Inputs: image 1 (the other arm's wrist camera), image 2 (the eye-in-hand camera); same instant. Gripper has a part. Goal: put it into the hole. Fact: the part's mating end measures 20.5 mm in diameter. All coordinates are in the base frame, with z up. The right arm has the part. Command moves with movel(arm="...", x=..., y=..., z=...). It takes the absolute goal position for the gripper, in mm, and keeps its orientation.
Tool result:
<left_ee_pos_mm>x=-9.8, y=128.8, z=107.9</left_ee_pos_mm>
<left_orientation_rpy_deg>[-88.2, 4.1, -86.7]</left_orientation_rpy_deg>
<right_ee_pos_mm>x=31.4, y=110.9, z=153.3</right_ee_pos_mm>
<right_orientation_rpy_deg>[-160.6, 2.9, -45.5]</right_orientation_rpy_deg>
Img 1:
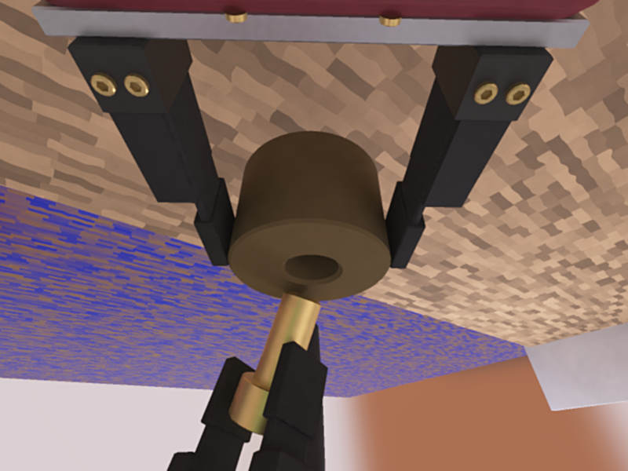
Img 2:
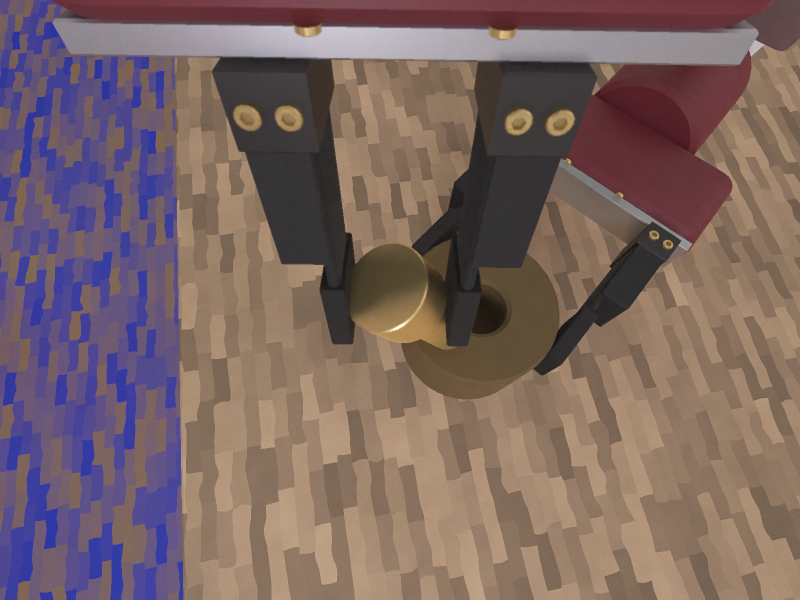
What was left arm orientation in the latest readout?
[-88.2, 4.1, -86.7]
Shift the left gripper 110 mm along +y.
movel(arm="left", x=-9.8, y=238.8, z=107.9)
